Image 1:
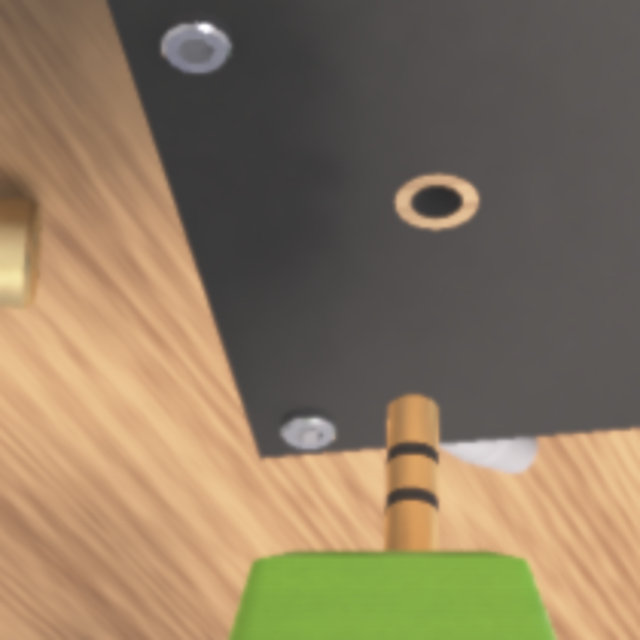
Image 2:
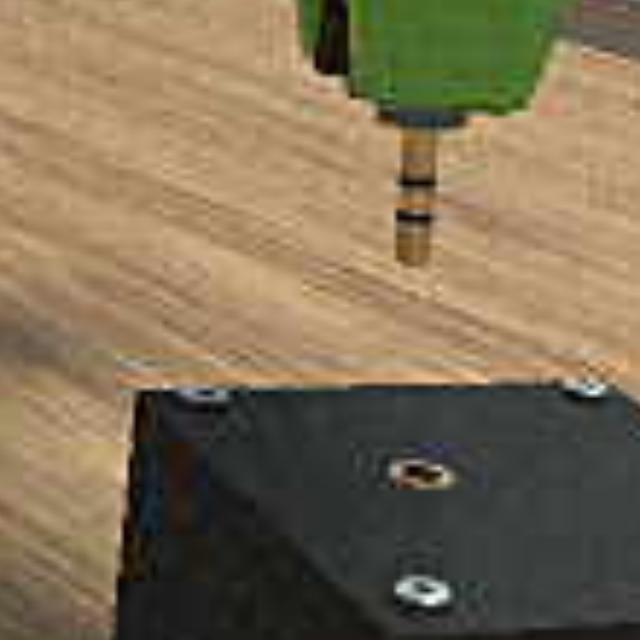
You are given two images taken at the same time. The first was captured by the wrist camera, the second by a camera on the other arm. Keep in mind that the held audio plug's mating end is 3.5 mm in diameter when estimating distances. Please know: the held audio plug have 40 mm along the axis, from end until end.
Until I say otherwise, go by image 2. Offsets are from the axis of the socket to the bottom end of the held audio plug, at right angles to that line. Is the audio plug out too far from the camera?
Yes

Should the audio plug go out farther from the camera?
No

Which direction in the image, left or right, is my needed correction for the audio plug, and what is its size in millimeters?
Right, 3 mm

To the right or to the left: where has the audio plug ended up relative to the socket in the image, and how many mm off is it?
To the left, 3 mm

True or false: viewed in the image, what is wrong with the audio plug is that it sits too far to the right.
False

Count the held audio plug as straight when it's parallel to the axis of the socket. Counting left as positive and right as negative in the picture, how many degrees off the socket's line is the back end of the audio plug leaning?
3°
